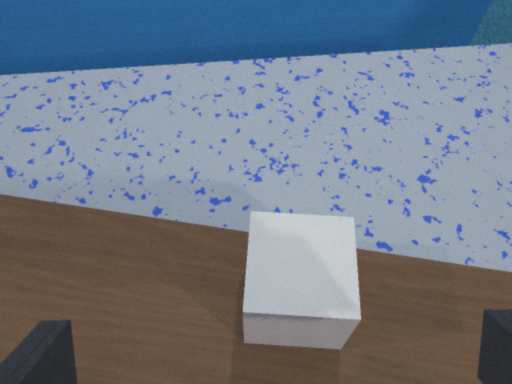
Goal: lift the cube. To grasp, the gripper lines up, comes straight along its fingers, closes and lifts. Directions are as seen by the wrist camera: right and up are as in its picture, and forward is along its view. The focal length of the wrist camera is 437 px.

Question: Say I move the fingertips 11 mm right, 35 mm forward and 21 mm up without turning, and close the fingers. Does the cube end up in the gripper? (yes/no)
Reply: no

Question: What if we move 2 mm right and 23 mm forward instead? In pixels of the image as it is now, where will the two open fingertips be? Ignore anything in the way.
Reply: (114, 325) and (447, 316)

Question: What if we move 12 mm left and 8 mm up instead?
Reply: (26, 321) and (431, 311)
